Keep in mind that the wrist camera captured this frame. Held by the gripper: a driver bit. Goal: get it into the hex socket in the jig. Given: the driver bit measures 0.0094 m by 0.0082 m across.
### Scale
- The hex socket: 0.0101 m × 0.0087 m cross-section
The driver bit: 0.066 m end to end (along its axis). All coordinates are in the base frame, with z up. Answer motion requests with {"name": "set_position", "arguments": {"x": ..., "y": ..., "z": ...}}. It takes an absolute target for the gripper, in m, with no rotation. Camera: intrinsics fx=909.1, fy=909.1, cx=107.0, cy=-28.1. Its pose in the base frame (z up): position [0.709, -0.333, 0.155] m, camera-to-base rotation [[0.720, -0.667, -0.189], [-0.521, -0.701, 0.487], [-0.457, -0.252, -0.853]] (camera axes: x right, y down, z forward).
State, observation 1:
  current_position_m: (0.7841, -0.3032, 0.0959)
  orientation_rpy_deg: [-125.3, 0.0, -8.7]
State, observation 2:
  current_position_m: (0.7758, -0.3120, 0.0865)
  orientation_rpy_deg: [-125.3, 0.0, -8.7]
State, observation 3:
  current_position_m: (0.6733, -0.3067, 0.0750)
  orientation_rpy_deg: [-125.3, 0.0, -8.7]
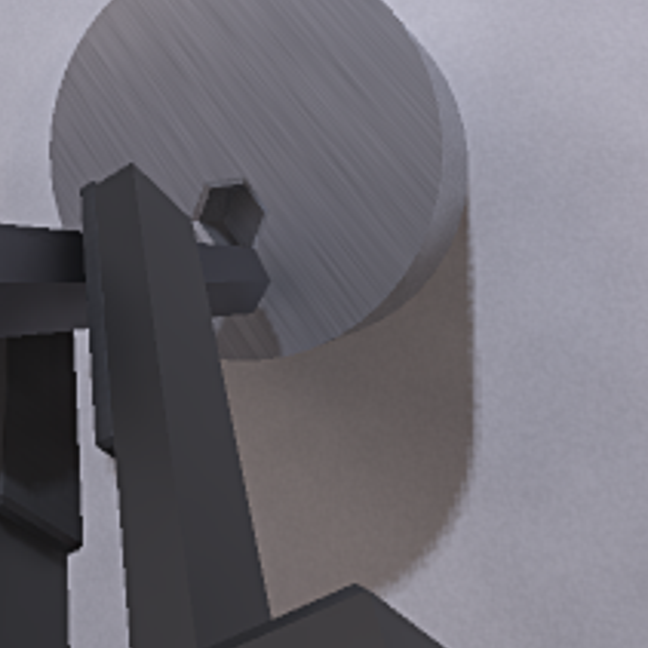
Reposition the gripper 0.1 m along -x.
{"name": "set_position", "arguments": {"x": 0.5733, "y": -0.3067, "z": 0.0750}}

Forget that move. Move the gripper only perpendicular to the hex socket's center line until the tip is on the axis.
{"name": "set_position", "arguments": {"x": 0.6757, "y": -0.2983, "z": 0.0750}}
